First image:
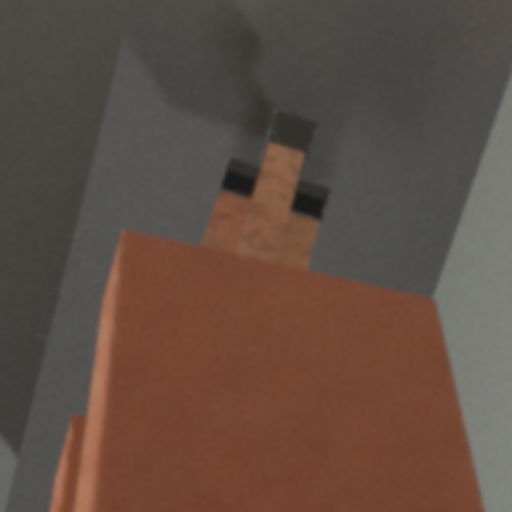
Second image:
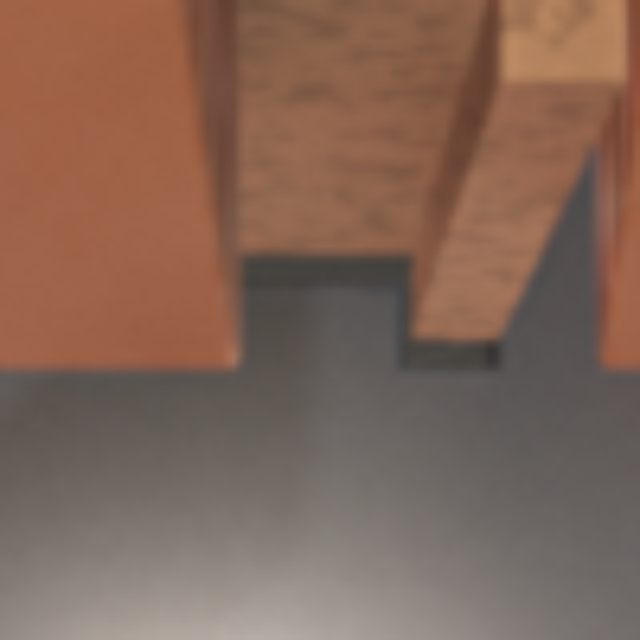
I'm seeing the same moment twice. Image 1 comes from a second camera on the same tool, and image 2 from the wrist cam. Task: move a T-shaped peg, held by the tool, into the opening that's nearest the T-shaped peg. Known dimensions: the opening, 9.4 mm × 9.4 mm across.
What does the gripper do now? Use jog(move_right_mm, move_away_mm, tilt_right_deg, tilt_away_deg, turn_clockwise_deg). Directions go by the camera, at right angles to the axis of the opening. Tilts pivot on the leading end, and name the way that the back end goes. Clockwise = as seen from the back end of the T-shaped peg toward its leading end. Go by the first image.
jog(0.0, 0.2, 0, 0, 0)
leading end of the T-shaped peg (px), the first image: (274, 190)
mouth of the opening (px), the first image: (282, 161)
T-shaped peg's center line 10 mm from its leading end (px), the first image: (255, 255)
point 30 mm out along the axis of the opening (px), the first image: (222, 368)
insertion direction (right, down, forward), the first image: [0.18, -0.33, 0.93]
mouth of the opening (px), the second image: (363, 232)
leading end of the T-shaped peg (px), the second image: (364, 206)
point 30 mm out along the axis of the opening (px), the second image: (405, 44)
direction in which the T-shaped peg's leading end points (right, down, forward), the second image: [-0.05, 0.07, 1.00]
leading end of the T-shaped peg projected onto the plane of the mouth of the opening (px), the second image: (358, 233)
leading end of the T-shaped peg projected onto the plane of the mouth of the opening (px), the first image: (283, 159)
